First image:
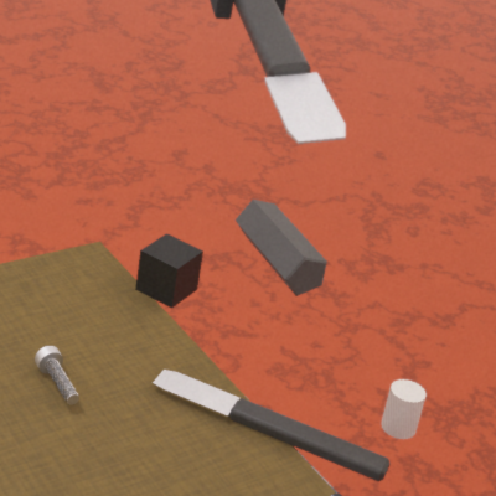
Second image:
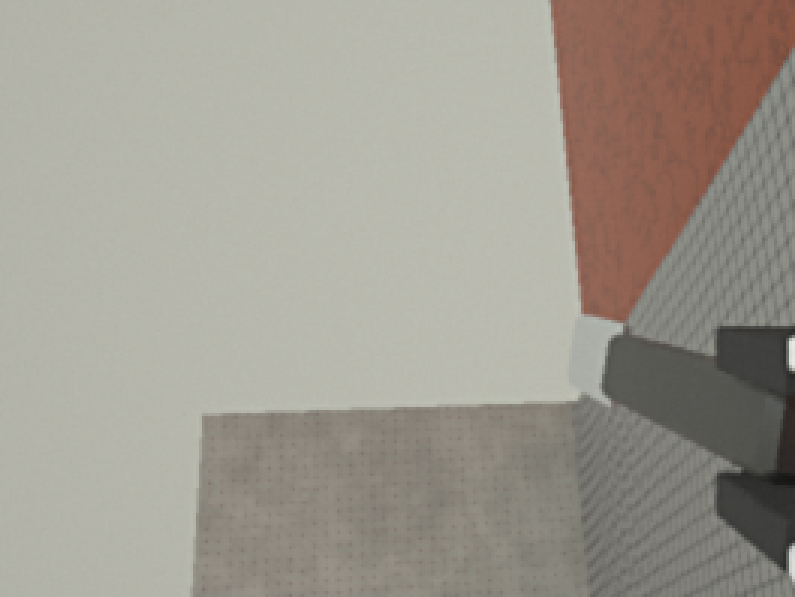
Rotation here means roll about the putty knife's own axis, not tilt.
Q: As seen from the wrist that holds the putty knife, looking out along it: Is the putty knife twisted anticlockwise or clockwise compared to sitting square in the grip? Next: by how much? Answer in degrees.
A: 9.7° clockwise

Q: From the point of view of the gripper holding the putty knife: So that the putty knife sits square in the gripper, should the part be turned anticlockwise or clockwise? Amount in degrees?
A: 9.7° anticlockwise

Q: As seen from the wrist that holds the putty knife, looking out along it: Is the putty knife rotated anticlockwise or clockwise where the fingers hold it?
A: clockwise
